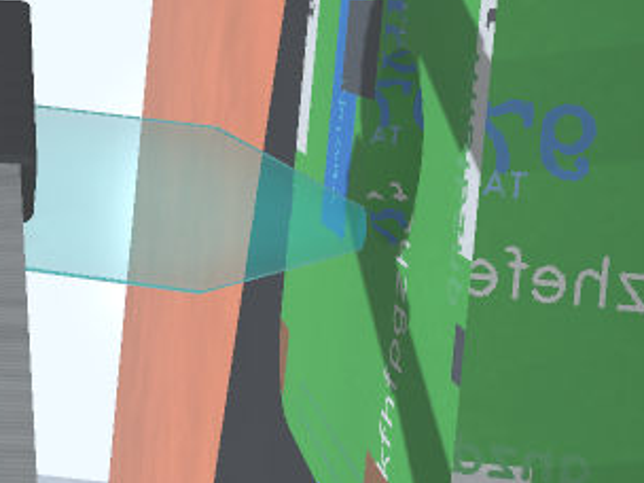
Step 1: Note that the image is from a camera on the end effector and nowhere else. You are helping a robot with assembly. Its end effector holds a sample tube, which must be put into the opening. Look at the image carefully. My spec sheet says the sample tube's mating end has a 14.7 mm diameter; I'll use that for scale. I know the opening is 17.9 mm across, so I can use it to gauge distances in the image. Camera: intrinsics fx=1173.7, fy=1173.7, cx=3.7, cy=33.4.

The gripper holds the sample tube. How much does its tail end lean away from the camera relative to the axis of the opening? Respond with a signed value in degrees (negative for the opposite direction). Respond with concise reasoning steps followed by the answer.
If it were straight, the sample tube would be seen about 76° from end-on
It's seen about 78° from end-on
Its tail end leans 78 - 76 = 2° away from the camera, so its tip points toward the camera
So: 2
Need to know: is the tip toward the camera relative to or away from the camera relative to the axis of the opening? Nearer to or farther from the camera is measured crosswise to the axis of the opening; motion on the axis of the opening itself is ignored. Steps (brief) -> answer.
Tip at (361, 228), opening at (392, 146)
Gap along the axis ≈ 2.8 mm
Pushed straight in, it lands at (395, 231)
Its miss has a component of 7.6 px toward the camera
Scale that way ≈ 3.18 px/mm
Offset = 7.6 / 3.18 = 2.4 mm
So: Toward
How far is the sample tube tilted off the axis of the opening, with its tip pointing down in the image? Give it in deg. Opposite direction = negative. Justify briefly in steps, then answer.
Tip at (361, 228)
20 mm back along its center line: (130, 199)
If it were straight, that would be at (130, 206)
The difference has a component of 7.0 px up in the image
At about 11.46 px/mm, that's 7.0 / 11.46 = 0.6 mm
Its tail end leans asin(0.6 / 20) = 2° that way, so its tip points down in the image
So: 2
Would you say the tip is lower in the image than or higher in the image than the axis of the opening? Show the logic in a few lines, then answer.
Tip at (361, 228), opening at (392, 146)
Gap along the axis ≈ 2.8 mm
Pushed straight in, it lands at (395, 231)
Its miss has a component of 84.8 px down in the image
Scale that way ≈ 11.46 px/mm
Offset = 84.8 / 11.46 = 7.4 mm
So: Lower
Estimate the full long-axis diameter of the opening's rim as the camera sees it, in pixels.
200 px
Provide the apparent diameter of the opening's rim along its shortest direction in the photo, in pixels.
55 px
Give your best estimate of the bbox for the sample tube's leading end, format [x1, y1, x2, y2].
[357, 207, 366, 250]
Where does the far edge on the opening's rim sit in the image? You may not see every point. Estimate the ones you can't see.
(367, 147)
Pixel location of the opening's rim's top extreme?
(398, 47)
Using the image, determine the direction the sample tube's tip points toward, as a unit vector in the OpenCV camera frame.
[0.99, 0.11, -0.11]
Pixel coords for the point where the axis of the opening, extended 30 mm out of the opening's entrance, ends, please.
(56, 116)
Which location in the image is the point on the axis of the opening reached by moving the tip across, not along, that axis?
(360, 143)
